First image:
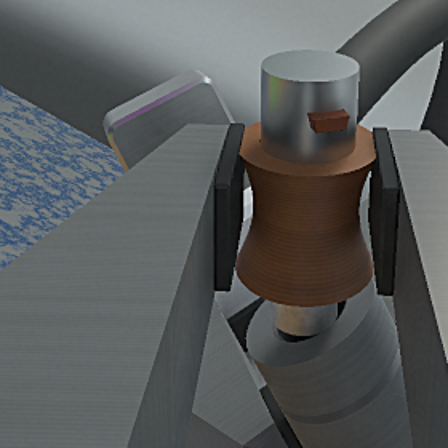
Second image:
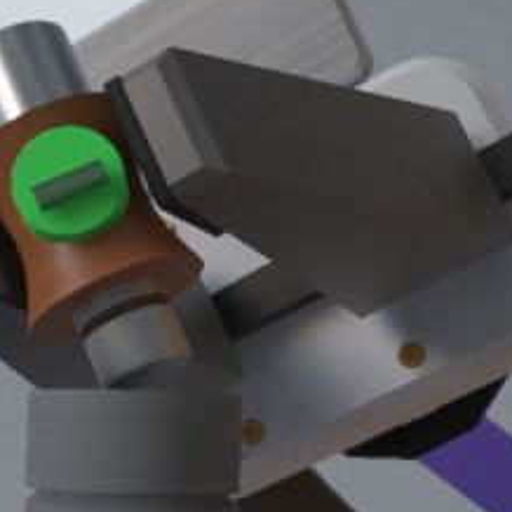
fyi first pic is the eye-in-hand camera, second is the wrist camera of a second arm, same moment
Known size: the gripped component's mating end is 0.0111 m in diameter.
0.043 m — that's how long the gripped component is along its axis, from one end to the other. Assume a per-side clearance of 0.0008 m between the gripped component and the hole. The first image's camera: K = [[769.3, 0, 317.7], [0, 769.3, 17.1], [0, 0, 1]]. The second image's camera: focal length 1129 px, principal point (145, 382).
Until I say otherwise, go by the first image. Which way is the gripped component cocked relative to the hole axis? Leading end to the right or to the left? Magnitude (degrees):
25° left
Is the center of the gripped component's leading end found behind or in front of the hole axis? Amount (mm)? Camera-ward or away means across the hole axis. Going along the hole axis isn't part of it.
4 mm in front
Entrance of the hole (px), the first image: (309, 310)
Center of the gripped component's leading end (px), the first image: (303, 314)
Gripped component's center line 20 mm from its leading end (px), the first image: (306, 203)
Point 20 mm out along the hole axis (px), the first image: (258, 214)
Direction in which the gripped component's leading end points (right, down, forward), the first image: [-0.03, 0.96, 0.26]
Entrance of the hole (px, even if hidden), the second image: (135, 394)
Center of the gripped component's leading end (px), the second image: (148, 374)
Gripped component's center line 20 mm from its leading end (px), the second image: (82, 221)
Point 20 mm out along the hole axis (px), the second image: (139, 215)
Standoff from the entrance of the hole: 2 mm
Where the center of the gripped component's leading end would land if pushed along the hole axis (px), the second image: (148, 395)
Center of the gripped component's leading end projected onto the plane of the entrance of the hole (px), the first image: (309, 326)
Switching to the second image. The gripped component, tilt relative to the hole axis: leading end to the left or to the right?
Right
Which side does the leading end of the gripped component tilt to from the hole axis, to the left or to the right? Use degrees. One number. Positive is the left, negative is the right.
-24
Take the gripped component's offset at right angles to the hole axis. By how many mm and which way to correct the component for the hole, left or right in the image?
1 mm left
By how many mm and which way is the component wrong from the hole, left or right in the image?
1 mm right
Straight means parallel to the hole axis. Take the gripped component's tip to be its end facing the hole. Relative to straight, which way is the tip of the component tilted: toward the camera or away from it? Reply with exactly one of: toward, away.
toward
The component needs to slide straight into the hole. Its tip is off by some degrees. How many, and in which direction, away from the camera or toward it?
10 degrees, toward the camera.
